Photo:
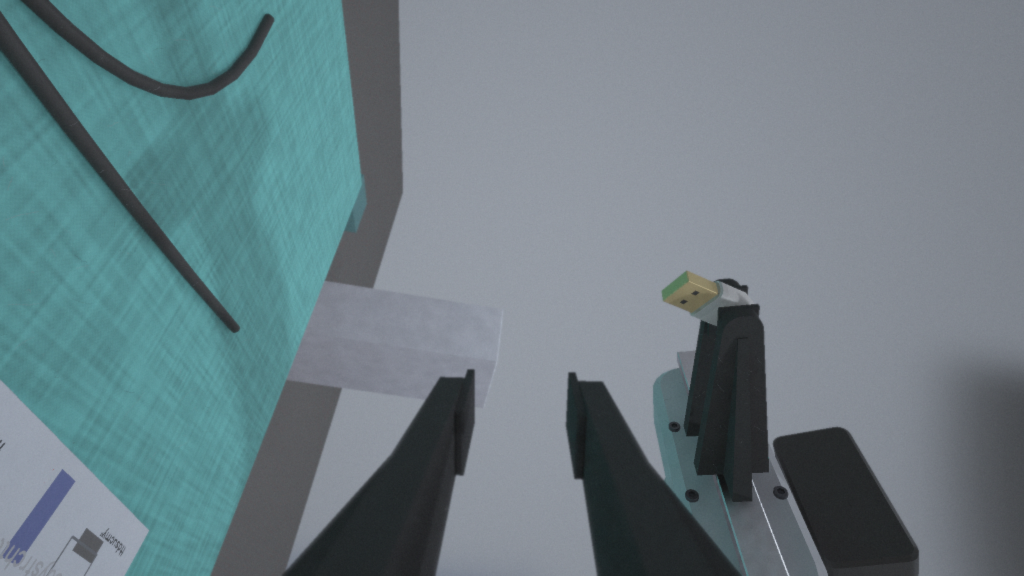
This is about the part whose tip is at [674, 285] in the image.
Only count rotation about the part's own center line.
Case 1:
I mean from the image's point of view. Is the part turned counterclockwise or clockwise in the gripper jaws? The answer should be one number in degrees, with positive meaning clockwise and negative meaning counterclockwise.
17
